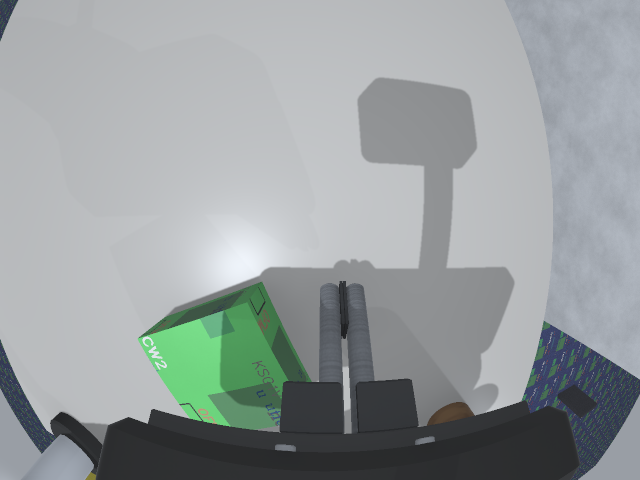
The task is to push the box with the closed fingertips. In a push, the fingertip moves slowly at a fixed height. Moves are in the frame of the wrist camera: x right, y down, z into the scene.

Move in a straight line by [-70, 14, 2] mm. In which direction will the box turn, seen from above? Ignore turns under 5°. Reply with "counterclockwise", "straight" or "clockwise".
counterclockwise
